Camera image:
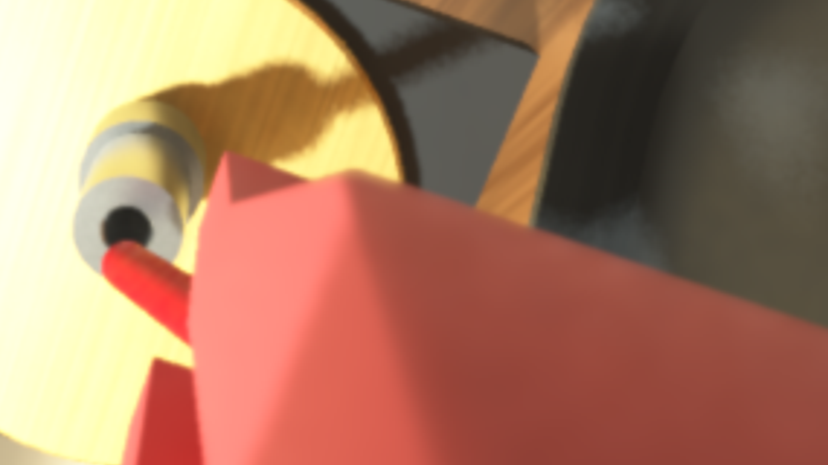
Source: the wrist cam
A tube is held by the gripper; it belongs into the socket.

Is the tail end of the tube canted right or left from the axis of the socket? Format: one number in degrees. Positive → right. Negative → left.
12
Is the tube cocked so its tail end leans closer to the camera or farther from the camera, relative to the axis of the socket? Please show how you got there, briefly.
Tip at [126, 266]
30 mm back along its center line: [177, 300]
If it were straight, that would be at [104, 356]
The difference has a component of 66.1 px closer to the camera
At about 8.35 px/mm, that's 66.1 / 8.35 = 7.9 mm
Its tail end leans asin(7.9 / 30) = 15° that way, so its tip points farther from the camera
So: closer
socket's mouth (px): [127, 230]
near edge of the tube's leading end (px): [131, 241]
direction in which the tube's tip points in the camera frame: [-0.27, -0.16, 0.95]
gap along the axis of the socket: 13.1 mm
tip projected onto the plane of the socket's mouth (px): [133, 235]
